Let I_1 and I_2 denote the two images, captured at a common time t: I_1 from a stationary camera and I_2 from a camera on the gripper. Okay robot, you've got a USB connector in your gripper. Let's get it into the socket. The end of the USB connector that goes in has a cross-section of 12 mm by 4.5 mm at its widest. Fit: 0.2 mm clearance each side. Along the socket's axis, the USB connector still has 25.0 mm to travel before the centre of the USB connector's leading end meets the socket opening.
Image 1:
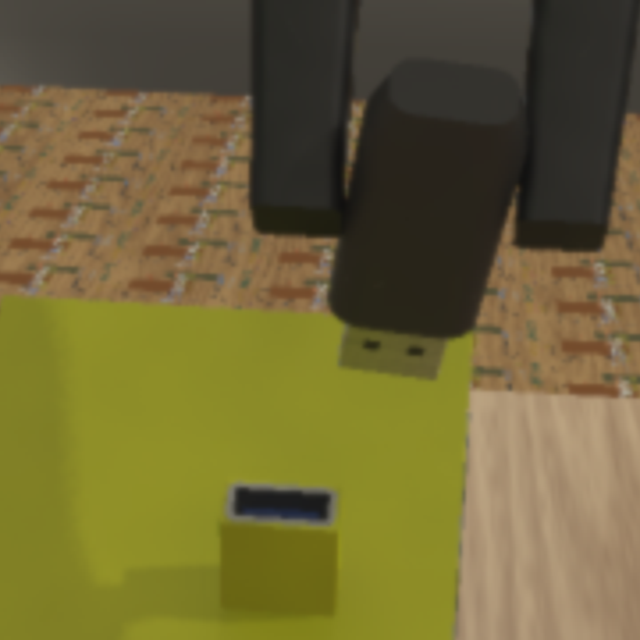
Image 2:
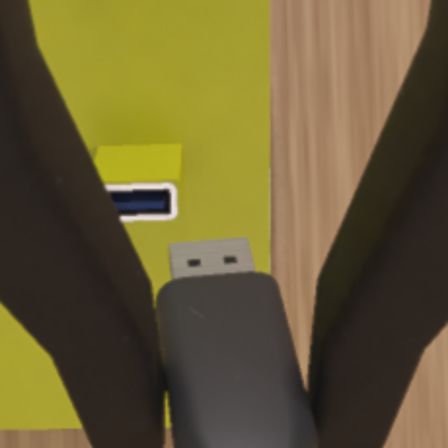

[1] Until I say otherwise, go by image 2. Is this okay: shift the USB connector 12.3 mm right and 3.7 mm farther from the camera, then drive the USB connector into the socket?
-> Not yet. That move goes the wrong way. Tilt the USB connector's tail end 8 deg left and 9 deg closer to the camera, pivoting on its tip. Shift the USB connector 12.3 mm left and 3.7 mm farther from the camera. Then guide it straight in.
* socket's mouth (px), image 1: (281, 504)
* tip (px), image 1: (388, 359)
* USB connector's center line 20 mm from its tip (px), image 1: (412, 260)
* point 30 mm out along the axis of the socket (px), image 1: (282, 336)
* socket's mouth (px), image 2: (135, 202)
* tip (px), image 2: (208, 251)
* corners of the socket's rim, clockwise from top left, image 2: (98, 190), (170, 188), (171, 214), (100, 216)
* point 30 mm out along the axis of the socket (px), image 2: (122, 281)
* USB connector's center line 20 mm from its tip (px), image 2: (223, 334)
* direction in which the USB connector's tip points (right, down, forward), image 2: [-0.06, -0.64, 0.76]
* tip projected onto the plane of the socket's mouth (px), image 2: (209, 188)
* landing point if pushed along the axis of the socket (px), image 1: (381, 498)
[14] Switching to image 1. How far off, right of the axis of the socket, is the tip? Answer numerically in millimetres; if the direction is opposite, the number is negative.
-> +12.8
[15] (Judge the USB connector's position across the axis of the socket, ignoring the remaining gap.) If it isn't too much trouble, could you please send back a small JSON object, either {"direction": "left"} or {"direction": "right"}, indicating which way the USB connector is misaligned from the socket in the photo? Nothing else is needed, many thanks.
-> {"direction": "right"}
